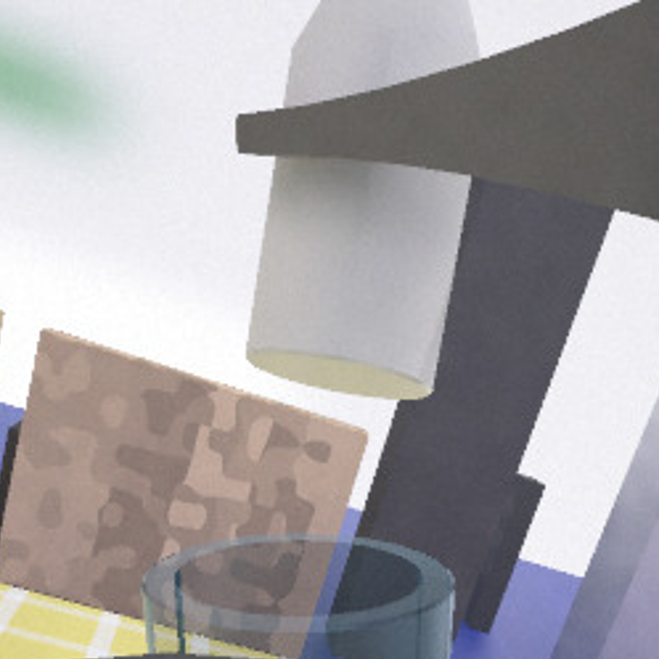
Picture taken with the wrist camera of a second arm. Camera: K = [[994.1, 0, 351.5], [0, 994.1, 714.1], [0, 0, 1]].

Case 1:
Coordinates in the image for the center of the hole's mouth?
(299, 574)
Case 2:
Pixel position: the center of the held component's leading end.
(338, 378)
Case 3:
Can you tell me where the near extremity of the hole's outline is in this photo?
(296, 616)
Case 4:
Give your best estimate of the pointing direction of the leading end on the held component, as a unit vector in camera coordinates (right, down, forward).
[-0.17, 0.97, 0.16]
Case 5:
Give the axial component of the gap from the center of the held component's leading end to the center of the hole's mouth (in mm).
15.8 mm
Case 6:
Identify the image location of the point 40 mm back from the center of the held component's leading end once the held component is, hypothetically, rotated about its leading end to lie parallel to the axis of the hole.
(340, 44)
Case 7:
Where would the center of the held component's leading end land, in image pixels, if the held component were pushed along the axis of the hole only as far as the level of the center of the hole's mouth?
(337, 488)
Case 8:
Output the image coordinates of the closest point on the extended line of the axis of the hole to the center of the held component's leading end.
(297, 428)
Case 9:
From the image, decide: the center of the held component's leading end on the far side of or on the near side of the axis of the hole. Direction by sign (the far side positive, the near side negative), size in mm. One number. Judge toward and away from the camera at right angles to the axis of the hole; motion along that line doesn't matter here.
42.4
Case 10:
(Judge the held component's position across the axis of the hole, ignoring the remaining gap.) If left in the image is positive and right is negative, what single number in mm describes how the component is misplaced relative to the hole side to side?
-4.9 mm
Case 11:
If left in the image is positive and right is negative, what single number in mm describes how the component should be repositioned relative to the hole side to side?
+4.9 mm
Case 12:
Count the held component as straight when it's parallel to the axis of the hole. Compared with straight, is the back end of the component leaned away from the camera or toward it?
Away from the camera
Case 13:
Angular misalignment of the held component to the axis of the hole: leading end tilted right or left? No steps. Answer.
Left
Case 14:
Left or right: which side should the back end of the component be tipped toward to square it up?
Left
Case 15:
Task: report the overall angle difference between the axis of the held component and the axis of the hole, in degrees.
19°
